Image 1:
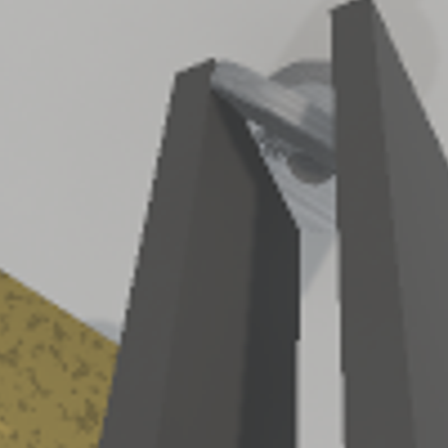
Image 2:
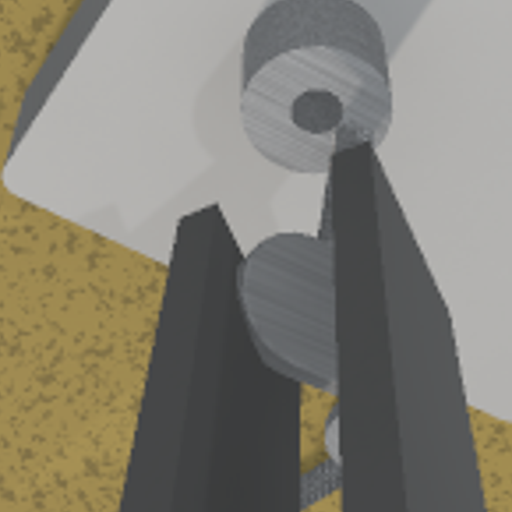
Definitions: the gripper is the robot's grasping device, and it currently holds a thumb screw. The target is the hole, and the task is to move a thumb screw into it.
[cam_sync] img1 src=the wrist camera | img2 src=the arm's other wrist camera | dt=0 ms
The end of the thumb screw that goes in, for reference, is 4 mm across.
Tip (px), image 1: (275, 138)
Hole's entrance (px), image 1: (313, 158)
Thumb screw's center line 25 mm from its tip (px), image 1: (312, 121)
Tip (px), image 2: (354, 134)
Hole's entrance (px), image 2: (317, 111)
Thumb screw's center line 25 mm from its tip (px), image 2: (318, 377)
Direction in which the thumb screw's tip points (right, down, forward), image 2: [0.14, -0.68, 0.72]
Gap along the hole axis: 0.8 mm
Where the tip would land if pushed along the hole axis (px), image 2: (354, 129)
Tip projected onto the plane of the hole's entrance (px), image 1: (276, 136)

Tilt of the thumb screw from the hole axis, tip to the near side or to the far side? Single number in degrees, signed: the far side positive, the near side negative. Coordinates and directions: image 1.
+20

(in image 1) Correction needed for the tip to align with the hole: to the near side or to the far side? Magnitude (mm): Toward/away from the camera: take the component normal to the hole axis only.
Far side, 1.6 mm

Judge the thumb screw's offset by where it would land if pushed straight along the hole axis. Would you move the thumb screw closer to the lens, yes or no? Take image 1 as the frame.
No

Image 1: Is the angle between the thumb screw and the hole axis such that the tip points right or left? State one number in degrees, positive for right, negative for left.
-7

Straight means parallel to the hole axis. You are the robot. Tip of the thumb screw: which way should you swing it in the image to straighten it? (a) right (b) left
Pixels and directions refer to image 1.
a

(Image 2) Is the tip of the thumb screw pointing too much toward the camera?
Yes

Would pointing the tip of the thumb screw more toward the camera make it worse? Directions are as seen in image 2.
Yes
